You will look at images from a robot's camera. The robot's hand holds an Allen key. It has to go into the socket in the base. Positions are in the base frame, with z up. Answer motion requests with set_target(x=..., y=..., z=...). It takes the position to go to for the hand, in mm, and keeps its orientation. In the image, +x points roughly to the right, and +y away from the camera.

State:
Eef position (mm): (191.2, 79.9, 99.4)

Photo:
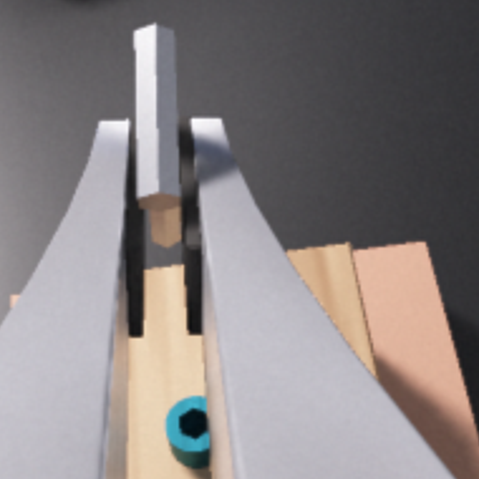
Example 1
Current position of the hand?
(191.2, 79.9, 99.4)
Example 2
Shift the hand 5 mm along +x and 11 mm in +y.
set_target(x=196.2, y=90.9, z=99.4)
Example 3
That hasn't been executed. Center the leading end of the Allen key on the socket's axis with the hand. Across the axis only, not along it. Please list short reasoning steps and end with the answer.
Now at (191.2, 79.9, 99.4)
Move by (0.1, -18.0, 0.0)
x: 191.2 + 0.1 = 191.3
y: 79.9 - 18.0 = 61.9
z: 99.4 + 0.0 = 99.4
So: set_target(x=191.3, y=61.9, z=99.4)
